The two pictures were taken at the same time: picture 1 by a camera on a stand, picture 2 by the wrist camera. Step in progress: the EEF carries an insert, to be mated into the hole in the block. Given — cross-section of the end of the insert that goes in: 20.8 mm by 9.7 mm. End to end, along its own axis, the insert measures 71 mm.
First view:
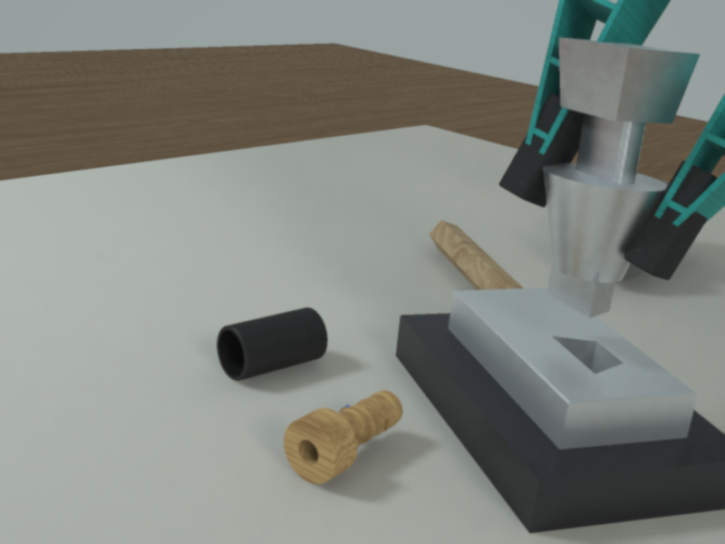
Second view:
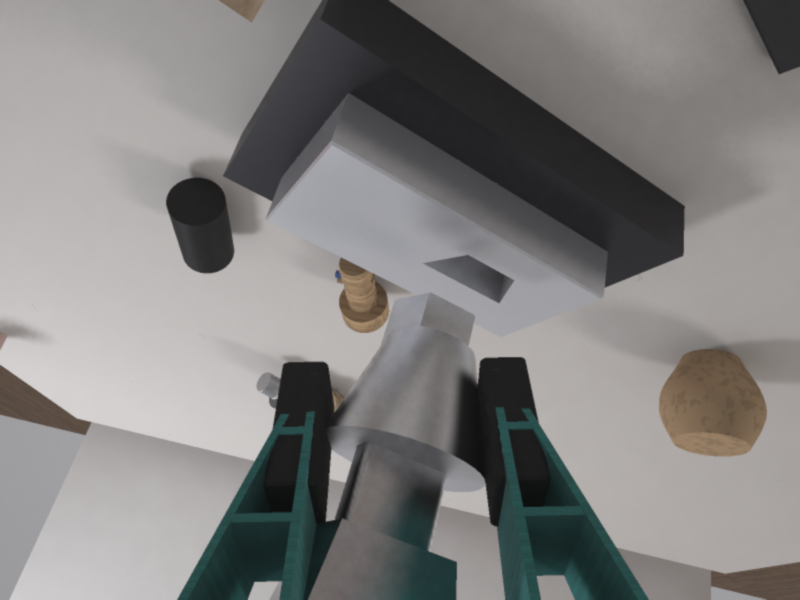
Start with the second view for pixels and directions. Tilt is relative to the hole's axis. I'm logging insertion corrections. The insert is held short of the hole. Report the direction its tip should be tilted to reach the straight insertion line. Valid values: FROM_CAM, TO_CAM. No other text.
TO_CAM

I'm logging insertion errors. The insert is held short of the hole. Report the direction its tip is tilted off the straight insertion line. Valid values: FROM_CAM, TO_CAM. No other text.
FROM_CAM

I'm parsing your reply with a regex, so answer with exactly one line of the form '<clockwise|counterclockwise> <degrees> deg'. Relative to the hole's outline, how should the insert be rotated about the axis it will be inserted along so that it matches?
clockwise 4 deg

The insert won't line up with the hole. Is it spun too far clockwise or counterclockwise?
It's spun 4° too far counterclockwise.

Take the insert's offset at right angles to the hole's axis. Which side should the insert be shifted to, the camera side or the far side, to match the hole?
The far side, 2 mm.

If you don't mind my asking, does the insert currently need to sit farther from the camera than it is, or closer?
farther

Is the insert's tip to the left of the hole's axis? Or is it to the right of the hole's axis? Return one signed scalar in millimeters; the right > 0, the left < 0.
-6

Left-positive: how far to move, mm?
-6 mm
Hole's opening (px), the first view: (591, 353)
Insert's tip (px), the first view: (581, 305)
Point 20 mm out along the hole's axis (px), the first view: (604, 286)
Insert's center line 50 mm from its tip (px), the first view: (612, 128)
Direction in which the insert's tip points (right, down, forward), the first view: [-0.10, 0.95, 0.29]
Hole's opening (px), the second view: (476, 276)
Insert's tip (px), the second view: (442, 310)
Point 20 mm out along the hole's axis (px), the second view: (461, 349)
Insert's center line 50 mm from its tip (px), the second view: (385, 524)
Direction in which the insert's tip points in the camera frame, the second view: [0.26, -0.83, 0.49]
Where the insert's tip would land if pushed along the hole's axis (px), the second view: (451, 267)
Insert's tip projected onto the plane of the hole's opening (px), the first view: (574, 344)
